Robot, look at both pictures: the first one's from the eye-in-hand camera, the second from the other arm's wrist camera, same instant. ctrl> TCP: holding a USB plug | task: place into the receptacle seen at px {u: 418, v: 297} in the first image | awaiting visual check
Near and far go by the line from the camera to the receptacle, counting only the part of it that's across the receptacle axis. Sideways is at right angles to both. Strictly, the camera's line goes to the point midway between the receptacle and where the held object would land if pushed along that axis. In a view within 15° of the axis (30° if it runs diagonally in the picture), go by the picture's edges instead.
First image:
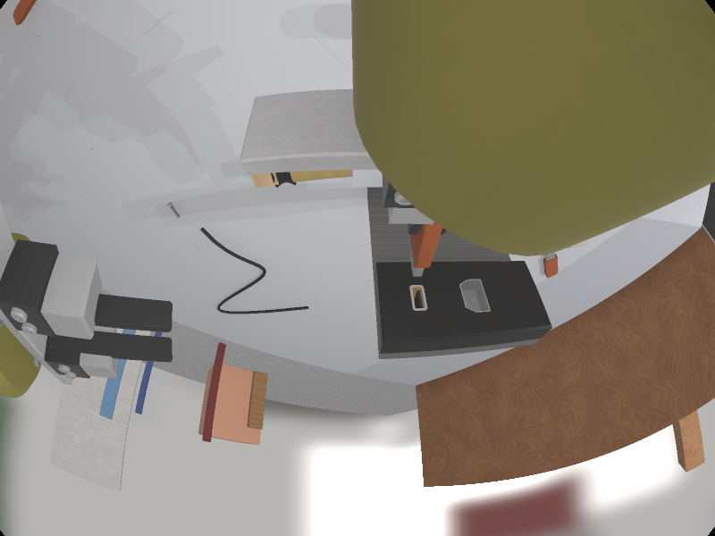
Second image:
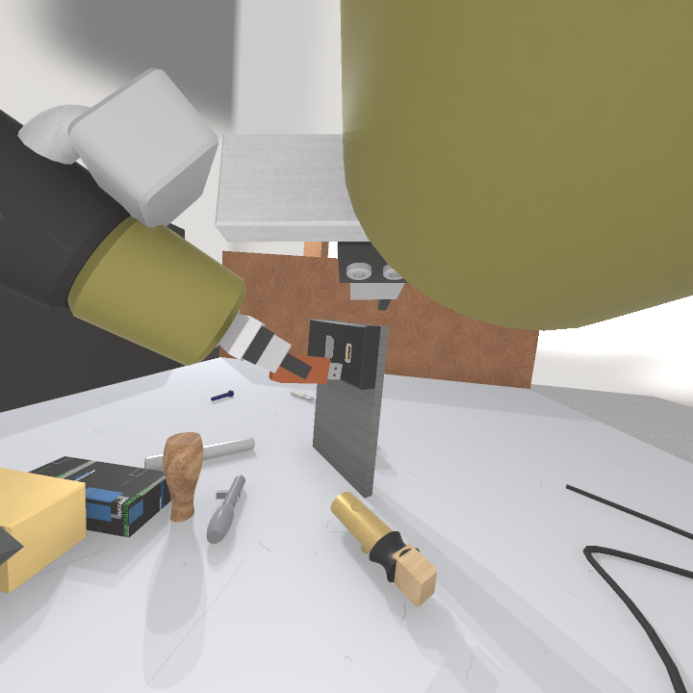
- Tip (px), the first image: [415, 266]
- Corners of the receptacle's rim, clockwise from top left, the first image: [411, 287], [421, 286], [425, 308], [415, 308]
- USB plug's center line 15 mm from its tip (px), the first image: [420, 247]
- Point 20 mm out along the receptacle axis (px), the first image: [426, 271]
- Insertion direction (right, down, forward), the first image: [0.00, 0.62, 0.78]
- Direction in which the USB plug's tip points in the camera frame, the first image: [0.03, 0.55, 0.84]
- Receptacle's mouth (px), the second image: [348, 353]
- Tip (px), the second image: [339, 371]
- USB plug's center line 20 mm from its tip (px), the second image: [316, 370]
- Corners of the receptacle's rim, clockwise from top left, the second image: [347, 344], [350, 345], [349, 361], [346, 360]
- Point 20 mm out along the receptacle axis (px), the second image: [325, 353]
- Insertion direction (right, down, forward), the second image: [0.84, 0.01, 0.55]
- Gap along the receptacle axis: 6.6 mm
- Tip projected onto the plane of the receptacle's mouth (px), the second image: [347, 371]
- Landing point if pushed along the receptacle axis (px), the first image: [413, 274]
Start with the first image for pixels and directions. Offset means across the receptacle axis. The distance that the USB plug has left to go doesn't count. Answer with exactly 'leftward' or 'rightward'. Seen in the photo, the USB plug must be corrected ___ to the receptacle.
rightward
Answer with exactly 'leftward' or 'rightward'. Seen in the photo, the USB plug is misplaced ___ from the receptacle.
leftward
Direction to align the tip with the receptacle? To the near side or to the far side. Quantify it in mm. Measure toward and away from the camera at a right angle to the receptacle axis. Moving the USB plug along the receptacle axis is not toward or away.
Near side, 12.9 mm
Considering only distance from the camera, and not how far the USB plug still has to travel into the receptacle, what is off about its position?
It is too far from the camera
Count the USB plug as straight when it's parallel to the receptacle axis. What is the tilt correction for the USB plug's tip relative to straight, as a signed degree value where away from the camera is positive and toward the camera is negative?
-6°
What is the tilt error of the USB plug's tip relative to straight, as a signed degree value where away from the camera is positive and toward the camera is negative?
+6°
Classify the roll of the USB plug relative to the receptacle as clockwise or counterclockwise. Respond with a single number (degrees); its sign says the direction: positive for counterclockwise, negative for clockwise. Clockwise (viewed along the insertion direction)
-1
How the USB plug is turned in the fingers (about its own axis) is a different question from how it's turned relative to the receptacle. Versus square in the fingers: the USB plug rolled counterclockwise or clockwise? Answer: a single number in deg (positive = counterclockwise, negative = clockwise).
0
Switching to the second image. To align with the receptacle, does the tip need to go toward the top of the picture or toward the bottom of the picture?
Up
